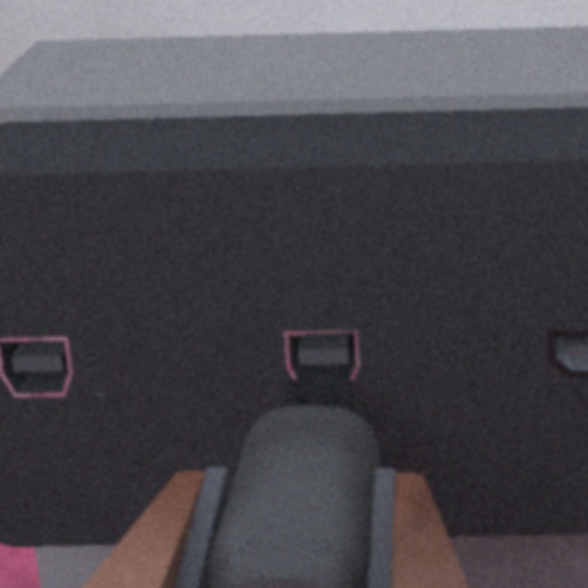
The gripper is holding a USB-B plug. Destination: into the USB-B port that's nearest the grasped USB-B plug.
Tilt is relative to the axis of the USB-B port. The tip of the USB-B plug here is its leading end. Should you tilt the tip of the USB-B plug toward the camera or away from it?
toward
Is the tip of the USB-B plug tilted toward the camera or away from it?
away
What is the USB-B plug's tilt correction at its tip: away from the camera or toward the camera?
The tip needs 7.1° toward the camera.
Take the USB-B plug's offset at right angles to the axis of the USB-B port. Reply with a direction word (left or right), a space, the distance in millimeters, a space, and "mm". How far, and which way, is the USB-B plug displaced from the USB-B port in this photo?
right 1 mm
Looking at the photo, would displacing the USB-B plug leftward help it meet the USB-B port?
Yes
